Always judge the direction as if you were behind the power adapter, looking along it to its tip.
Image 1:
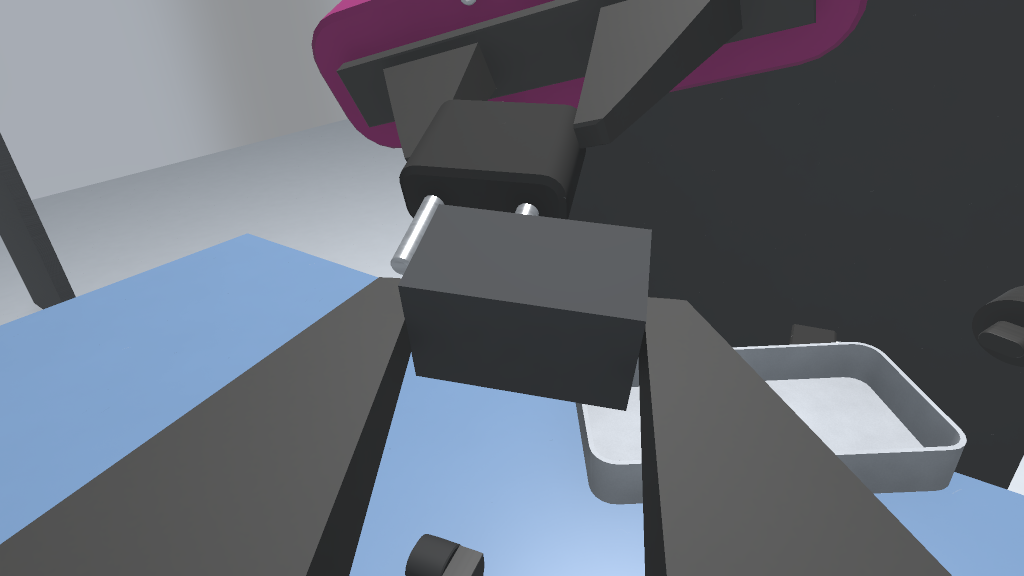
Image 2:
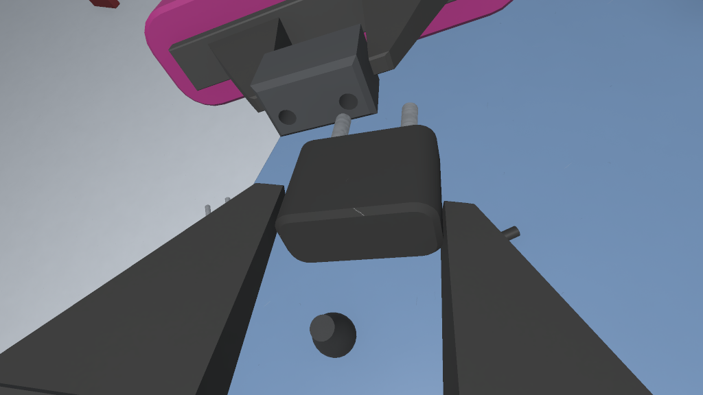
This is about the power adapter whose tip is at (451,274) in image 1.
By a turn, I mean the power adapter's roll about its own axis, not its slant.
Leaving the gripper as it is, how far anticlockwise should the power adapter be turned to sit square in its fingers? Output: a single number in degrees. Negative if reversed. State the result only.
-16
